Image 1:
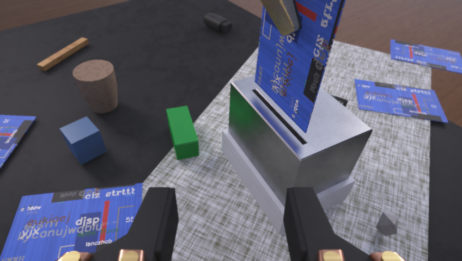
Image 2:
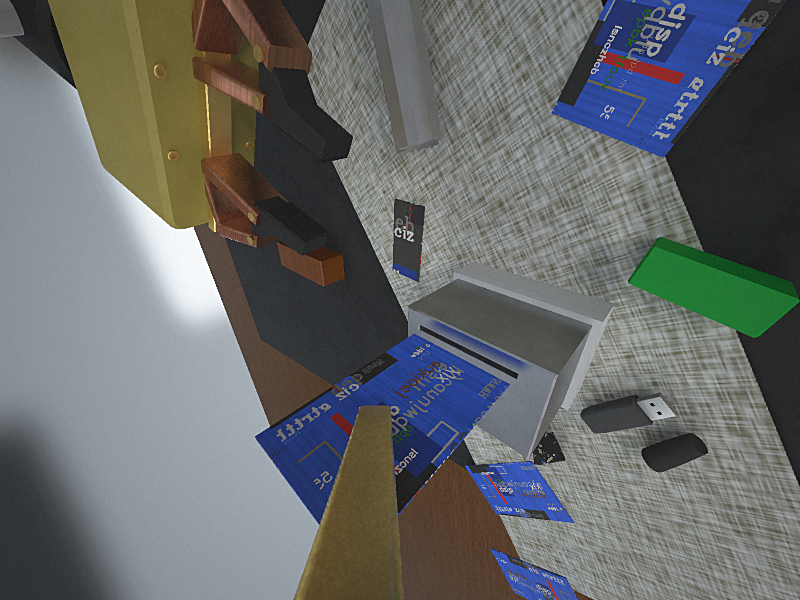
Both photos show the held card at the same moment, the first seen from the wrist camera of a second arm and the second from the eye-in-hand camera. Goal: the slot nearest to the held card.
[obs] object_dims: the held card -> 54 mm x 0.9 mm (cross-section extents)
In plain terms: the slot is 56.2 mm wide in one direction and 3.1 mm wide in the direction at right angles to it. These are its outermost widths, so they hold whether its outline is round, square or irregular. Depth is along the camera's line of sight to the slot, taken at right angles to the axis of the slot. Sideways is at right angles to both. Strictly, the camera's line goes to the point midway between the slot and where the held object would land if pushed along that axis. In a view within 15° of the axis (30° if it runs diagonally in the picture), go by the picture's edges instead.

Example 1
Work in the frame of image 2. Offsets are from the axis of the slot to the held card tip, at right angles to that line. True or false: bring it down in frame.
False
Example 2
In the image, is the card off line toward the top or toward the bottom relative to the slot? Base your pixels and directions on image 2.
Toward the bottom
